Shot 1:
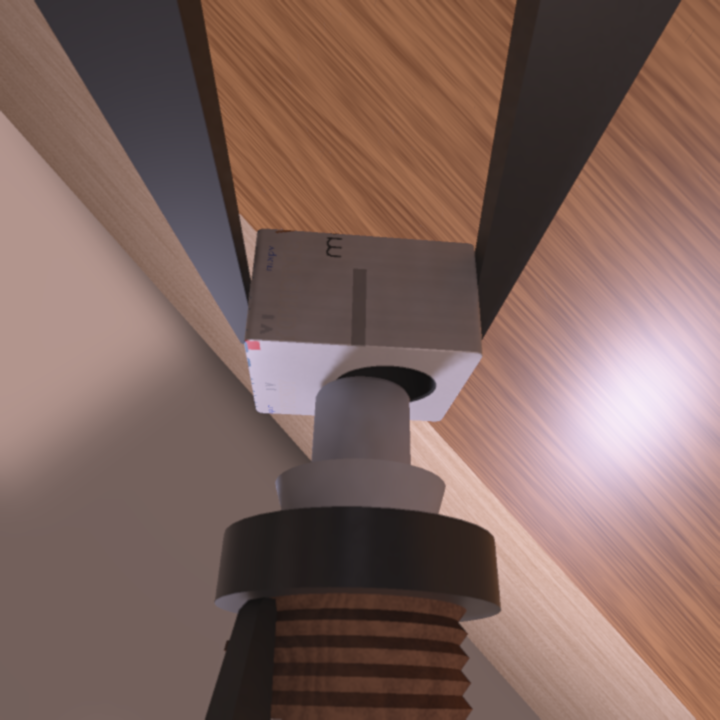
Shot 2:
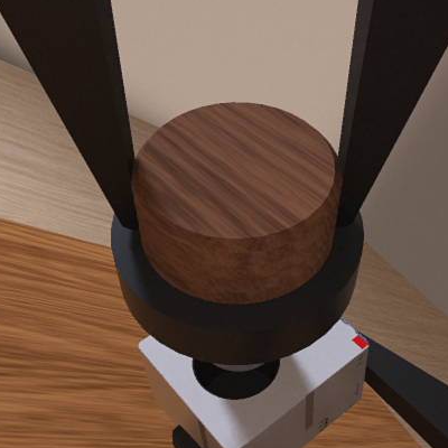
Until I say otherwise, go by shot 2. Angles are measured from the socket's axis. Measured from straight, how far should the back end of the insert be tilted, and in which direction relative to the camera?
3.3°, away from the camera
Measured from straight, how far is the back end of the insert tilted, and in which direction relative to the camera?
3.3°, toward the camera
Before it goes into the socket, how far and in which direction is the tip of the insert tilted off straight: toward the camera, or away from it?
3.3° away from the camera
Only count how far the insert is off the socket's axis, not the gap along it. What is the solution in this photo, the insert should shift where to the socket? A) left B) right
A
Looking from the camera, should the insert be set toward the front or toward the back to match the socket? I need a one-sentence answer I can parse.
It should be set toward the front.
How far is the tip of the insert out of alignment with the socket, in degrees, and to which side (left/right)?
2.9 degrees, left
